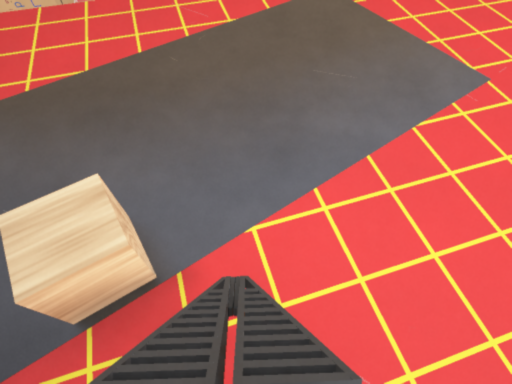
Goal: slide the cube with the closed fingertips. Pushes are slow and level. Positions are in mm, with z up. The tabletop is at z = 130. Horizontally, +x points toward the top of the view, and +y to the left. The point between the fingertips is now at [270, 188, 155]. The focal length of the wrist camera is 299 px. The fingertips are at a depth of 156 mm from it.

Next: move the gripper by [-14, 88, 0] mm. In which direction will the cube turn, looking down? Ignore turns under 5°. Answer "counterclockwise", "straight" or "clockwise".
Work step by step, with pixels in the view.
The push goes from [235, 280] to [55, 307].
In the view, it goes mostly left.
The center of mass is at [85, 249].
The push's line passes below the center of mass.
Pushing left, below the center of mass, turns it clockwise.
Answer: clockwise

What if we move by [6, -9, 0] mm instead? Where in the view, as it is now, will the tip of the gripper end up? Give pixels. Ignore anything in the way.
[252, 268]

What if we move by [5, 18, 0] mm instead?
[202, 270]
